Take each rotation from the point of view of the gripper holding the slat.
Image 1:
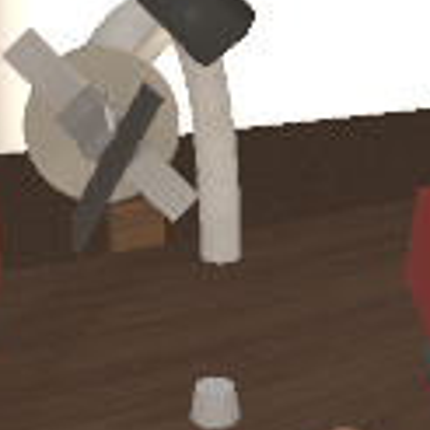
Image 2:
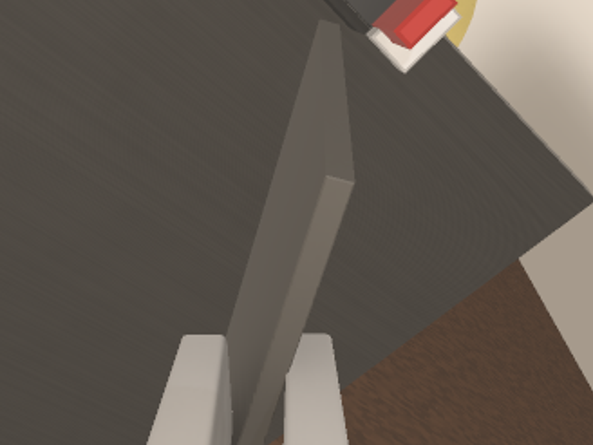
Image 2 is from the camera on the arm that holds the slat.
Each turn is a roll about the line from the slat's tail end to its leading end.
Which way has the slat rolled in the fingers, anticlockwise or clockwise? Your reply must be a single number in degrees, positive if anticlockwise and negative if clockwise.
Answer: -16.5
